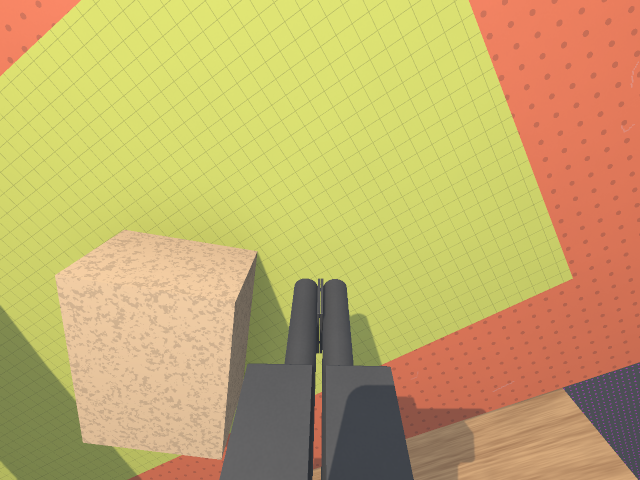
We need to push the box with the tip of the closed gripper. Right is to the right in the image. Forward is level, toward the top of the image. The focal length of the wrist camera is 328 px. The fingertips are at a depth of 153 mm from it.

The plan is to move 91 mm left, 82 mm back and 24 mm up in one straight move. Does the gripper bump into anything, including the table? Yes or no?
Yes

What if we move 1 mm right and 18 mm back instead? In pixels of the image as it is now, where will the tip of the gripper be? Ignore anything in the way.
(321, 330)
